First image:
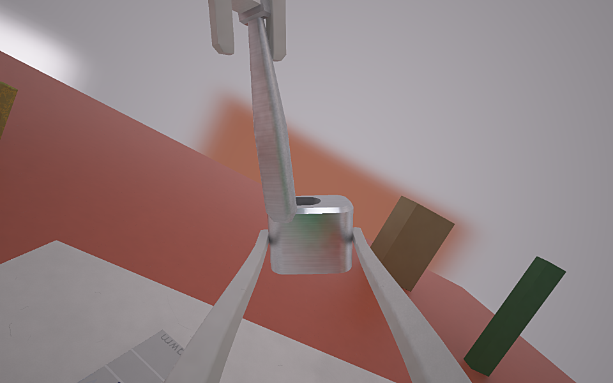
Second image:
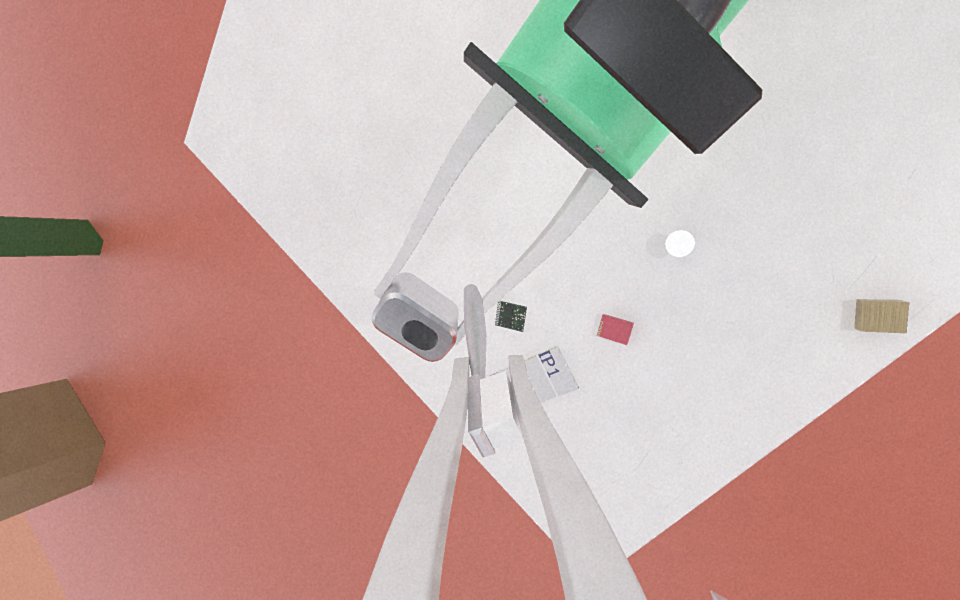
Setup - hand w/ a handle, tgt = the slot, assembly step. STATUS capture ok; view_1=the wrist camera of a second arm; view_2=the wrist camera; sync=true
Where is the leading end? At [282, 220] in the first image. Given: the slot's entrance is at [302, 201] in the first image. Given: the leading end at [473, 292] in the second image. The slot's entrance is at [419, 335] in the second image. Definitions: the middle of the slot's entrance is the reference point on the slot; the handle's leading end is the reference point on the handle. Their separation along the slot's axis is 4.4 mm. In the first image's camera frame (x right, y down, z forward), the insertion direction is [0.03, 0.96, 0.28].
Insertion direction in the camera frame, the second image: [-0.02, -0.37, 0.93]

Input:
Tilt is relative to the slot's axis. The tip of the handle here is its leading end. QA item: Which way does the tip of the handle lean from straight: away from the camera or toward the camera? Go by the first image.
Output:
The tip leans 4° toward the camera.

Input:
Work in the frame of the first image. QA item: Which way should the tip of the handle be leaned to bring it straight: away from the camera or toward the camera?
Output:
The tip should be leaned 4° away from the camera.

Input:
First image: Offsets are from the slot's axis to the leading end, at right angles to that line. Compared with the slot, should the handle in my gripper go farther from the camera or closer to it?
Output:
It should go farther from the camera.

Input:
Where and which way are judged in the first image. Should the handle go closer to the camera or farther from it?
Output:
Farther
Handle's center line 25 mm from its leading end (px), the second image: [474, 318]
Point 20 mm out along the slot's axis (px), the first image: [300, 164]

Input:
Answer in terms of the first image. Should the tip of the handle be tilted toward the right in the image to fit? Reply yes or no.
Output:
no

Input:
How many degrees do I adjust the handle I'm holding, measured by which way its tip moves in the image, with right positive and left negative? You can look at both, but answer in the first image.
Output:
-5°

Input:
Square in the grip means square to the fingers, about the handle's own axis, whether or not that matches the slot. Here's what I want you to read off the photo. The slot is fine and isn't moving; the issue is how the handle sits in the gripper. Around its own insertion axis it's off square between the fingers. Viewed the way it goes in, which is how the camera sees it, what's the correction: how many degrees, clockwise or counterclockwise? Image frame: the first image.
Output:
19 degrees clockwise
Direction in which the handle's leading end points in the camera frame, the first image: [0.11, 0.97, 0.21]
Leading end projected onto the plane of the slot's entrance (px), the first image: [283, 231]
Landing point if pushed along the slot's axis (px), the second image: [473, 289]
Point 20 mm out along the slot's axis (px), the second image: [414, 354]

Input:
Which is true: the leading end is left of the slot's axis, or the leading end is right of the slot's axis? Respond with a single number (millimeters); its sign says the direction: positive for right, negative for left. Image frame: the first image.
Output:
-9.2
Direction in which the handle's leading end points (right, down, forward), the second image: [-0.04, -0.46, 0.89]

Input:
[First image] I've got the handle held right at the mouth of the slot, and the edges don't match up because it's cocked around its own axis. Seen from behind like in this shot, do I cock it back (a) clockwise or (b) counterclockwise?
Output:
b

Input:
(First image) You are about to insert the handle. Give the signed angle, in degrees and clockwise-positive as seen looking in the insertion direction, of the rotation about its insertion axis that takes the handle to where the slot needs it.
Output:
-31°

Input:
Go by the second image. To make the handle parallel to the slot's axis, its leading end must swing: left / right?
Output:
Right

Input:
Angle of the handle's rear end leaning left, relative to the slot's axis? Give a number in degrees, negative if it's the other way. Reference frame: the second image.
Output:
-2

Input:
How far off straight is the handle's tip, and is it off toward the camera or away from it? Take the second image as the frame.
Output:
6°, toward the camera
